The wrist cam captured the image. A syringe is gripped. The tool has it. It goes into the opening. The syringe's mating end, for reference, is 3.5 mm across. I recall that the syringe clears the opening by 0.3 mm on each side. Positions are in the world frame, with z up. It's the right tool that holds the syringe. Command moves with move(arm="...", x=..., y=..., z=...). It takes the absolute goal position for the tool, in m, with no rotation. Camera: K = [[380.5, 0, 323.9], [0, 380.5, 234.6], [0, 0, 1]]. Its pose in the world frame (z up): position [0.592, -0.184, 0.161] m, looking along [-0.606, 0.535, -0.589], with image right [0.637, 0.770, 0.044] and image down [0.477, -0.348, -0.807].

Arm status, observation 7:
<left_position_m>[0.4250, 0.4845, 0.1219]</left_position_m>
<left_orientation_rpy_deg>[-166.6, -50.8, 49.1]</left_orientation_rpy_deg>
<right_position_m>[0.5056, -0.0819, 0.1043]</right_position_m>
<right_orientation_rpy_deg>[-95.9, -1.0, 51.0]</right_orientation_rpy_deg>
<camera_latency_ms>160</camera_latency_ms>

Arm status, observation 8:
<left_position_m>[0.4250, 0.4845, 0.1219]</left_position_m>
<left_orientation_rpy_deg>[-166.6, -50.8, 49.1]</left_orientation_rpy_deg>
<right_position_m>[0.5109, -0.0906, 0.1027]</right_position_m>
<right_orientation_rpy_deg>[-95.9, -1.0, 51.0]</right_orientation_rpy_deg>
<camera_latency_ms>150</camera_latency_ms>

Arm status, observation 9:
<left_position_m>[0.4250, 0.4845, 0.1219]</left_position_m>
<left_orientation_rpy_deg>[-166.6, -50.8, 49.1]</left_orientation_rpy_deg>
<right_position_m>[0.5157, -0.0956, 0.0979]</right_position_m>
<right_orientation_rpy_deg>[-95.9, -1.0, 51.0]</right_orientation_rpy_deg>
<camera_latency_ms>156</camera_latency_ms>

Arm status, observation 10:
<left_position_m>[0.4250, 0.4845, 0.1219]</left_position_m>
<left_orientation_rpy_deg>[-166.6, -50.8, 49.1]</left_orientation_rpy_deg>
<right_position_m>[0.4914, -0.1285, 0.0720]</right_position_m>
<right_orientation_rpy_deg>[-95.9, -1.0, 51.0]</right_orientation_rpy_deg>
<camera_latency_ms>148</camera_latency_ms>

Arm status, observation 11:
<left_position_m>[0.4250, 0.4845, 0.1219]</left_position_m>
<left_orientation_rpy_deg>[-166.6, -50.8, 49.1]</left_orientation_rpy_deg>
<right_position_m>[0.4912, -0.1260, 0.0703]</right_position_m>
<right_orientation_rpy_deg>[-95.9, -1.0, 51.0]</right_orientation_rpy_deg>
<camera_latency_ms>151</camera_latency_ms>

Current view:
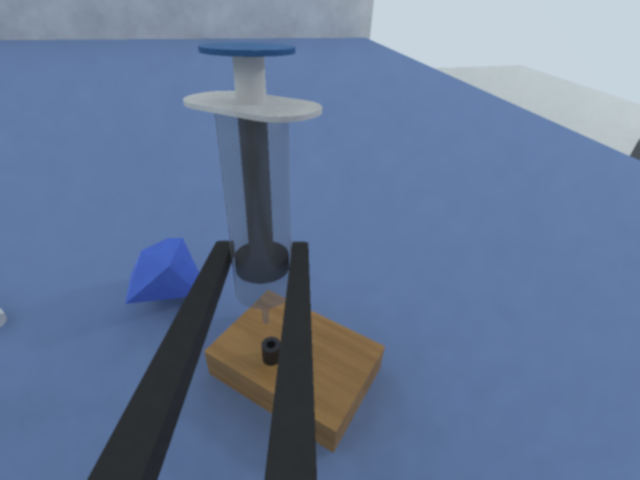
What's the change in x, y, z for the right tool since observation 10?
[-0.0002, 0.0025, -0.0017]
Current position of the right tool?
[0.4912, -0.1260, 0.0703]
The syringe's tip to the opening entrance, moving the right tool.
move(arm="right", x=0.4943, y=-0.1263, z=0.0589)
